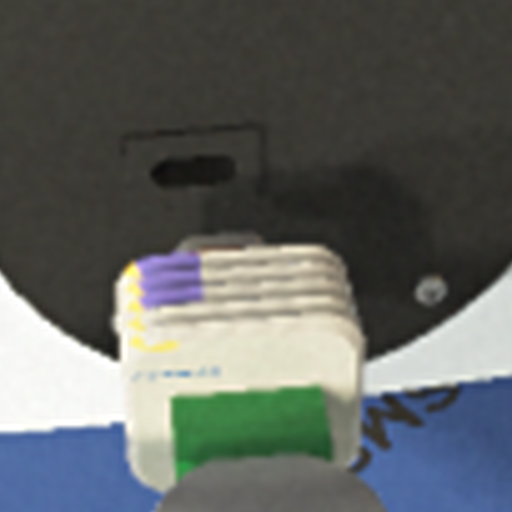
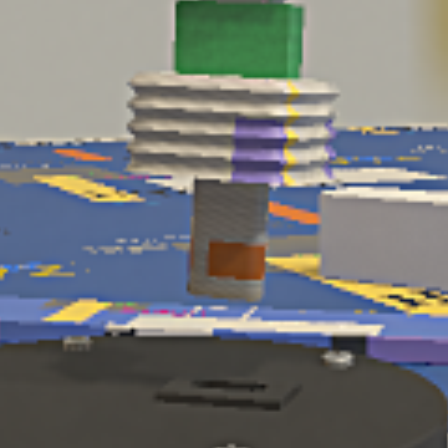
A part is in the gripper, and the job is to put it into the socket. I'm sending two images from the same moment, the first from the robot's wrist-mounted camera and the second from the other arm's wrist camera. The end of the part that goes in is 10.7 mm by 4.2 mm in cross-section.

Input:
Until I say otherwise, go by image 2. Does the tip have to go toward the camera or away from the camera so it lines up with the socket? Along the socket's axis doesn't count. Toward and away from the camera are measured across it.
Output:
Toward
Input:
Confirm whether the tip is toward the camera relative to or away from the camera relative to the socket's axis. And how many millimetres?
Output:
Away, 4.4 mm
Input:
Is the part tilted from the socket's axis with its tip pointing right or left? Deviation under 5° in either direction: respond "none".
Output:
none
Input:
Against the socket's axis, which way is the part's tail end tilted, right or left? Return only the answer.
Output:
Right
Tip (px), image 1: (221, 247)
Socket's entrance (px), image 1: (194, 171)
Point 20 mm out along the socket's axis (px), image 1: (214, 261)
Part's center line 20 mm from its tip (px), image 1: (236, 354)
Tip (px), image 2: (224, 296)
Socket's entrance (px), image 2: (228, 385)
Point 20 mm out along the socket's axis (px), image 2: (228, 239)
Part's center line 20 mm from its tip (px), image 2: (233, 151)
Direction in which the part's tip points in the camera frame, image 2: [-0.05, 1.00, 0.07]
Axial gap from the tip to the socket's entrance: 11.4 mm
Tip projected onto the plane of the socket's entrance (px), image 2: (224, 378)
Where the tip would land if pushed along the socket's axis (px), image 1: (209, 197)
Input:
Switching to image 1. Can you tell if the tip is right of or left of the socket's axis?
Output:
Right
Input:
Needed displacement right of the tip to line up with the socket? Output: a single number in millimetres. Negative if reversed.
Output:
-1.1
